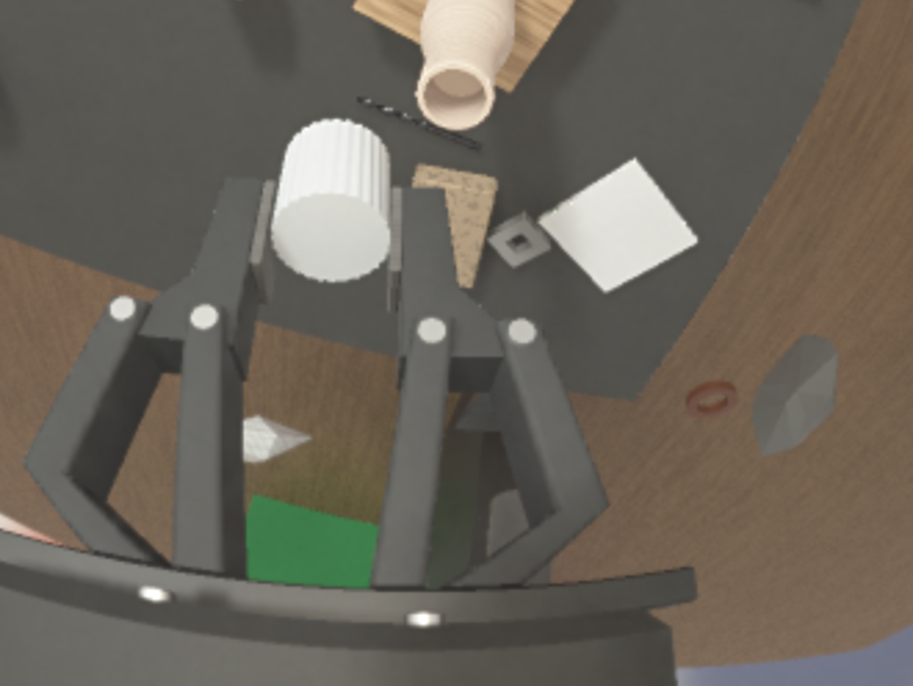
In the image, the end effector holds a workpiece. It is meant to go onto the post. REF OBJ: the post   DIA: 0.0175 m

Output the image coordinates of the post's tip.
(454, 97)

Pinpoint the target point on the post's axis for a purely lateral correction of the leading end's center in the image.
(449, 125)

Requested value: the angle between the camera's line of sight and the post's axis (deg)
29

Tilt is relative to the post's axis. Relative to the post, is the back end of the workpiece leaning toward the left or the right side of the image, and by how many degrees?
Toward the right side, 11 degrees

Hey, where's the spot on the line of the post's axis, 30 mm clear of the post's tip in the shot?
(440, 173)

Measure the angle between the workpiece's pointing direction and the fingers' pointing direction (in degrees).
12

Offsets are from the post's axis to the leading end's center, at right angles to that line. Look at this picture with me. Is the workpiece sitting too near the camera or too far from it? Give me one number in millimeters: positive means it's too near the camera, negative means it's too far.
-19 mm

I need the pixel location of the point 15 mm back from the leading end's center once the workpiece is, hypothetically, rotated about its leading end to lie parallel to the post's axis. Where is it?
(320, 204)

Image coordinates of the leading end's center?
(337, 164)

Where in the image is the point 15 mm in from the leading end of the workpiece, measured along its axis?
(333, 206)

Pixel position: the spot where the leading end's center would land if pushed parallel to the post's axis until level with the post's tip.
(349, 135)
